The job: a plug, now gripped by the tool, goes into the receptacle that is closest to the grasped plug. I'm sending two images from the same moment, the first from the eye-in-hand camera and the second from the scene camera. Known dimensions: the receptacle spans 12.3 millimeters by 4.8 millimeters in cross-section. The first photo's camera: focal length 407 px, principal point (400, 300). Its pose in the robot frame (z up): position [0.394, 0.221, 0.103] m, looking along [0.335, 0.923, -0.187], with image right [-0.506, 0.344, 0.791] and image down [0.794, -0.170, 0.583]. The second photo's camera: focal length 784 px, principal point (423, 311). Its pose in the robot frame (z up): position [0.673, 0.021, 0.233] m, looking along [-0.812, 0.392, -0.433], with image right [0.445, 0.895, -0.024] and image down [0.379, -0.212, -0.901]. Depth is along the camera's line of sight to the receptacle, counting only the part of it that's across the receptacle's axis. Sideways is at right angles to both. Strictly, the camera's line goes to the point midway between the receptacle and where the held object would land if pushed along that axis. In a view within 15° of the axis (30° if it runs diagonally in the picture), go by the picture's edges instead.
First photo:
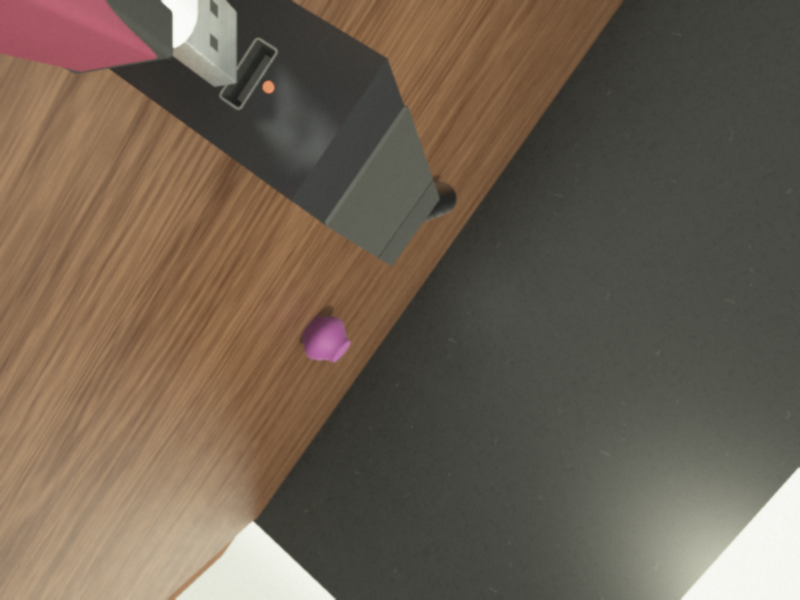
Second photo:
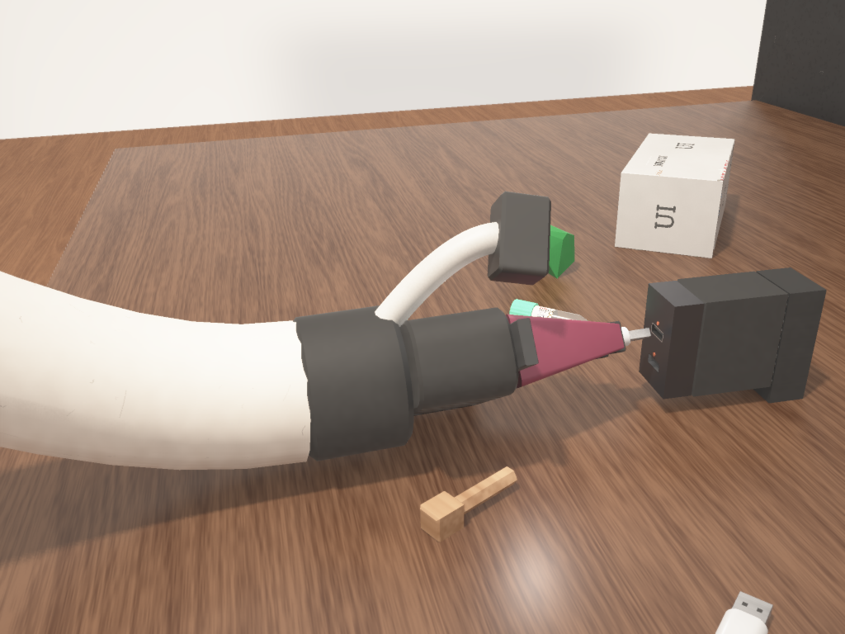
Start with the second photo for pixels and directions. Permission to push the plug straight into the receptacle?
No. Tilt the plug's back end 2° toward the top of the picture and 3° away from the viewer, pivoting on its tip. Roll it 36° clockwise, as seen from its back end. Then slide it straight in.
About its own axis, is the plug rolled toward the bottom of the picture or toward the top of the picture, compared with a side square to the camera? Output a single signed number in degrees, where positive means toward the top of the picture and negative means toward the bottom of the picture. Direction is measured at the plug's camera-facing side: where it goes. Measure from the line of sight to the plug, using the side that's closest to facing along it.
5
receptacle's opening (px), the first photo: (248, 73)
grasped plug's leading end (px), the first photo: (225, 50)
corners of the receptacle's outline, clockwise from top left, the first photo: (257, 38), (276, 51), (239, 108), (220, 95)
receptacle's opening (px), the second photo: (657, 332)
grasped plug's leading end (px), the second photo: (645, 333)
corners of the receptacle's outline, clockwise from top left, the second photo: (652, 323), (663, 333), (662, 341), (651, 331)
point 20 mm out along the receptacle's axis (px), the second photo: (620, 336)
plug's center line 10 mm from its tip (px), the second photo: (627, 336)
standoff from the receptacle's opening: 7 mm
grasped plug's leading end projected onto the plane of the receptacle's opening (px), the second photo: (657, 332)
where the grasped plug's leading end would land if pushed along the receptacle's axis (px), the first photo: (248, 73)
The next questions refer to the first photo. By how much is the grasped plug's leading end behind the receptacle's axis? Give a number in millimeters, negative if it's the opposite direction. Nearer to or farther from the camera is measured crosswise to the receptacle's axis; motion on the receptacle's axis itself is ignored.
0
